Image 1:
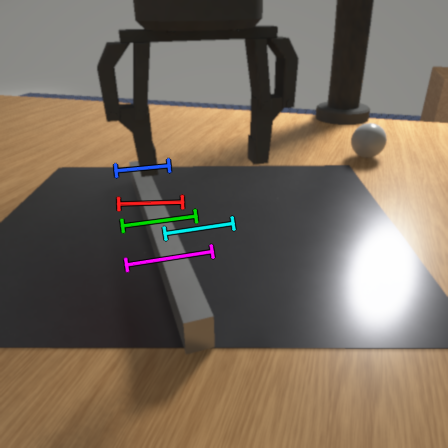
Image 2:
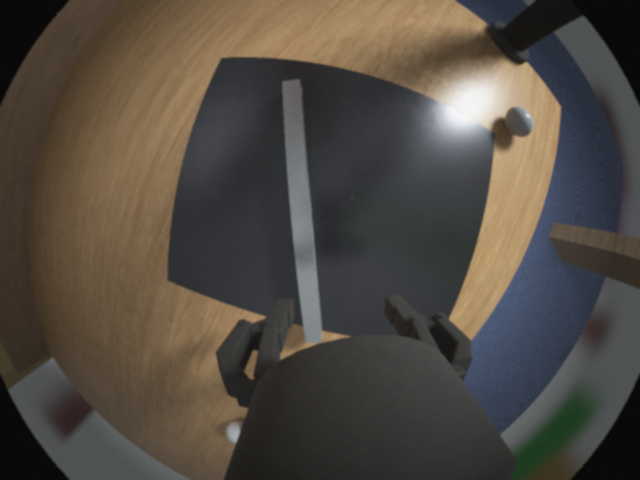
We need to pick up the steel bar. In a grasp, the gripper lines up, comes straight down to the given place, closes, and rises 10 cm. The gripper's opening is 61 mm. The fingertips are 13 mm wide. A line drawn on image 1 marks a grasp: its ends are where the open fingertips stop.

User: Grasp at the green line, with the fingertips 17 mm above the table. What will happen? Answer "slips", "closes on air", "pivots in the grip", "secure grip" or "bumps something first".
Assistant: secure grip
